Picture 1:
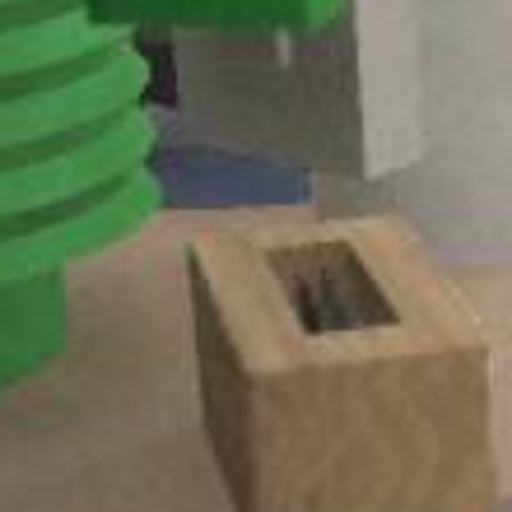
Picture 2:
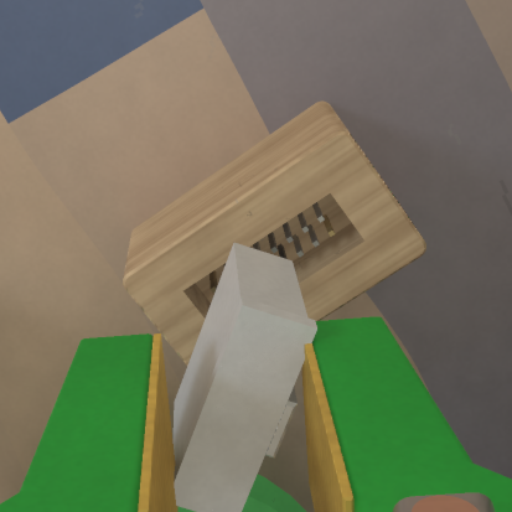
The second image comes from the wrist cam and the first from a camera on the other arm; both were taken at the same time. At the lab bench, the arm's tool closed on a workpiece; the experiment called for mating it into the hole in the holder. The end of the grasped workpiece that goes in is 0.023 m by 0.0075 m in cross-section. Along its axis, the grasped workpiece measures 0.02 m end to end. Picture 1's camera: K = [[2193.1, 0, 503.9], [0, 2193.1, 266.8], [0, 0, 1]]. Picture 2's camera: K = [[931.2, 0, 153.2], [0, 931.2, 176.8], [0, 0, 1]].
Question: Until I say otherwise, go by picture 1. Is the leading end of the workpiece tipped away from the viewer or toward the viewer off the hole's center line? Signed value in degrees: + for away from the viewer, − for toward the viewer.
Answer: 0

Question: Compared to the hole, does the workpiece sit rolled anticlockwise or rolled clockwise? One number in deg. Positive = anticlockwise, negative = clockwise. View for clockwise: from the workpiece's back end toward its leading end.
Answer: 35

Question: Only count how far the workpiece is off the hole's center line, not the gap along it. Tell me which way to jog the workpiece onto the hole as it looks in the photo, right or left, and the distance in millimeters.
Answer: Right, 1.6 millimeters

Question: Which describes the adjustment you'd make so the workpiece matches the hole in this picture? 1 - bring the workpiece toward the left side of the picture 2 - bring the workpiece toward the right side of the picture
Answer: 2

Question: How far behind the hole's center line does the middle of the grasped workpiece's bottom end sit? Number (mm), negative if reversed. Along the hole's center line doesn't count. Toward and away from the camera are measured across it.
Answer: 7.4

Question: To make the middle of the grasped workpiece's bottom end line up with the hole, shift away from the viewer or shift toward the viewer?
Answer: Toward

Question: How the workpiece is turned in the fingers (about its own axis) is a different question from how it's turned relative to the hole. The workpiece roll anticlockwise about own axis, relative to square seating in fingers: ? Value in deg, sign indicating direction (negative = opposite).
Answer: -24
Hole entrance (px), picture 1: [328, 284]
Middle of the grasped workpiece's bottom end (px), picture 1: [300, 153]
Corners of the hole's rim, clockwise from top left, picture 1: [261, 249], [347, 239], [403, 323], [306, 335]
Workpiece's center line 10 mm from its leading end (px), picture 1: [293, 44]
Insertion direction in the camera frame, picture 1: [0.04, 0.94, 0.33]
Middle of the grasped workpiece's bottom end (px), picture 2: [231, 332]
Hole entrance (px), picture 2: [272, 266]
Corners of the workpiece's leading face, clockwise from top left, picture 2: [233, 241], [292, 260], [229, 417], [174, 400]
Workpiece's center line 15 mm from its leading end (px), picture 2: [237, 393]
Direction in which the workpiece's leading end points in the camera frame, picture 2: [0.04, -0.29, 0.96]
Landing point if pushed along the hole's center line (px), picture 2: [228, 298]
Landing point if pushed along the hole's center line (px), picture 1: [308, 259]

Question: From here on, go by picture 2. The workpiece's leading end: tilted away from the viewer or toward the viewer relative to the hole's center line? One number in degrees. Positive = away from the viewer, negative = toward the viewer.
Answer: 0
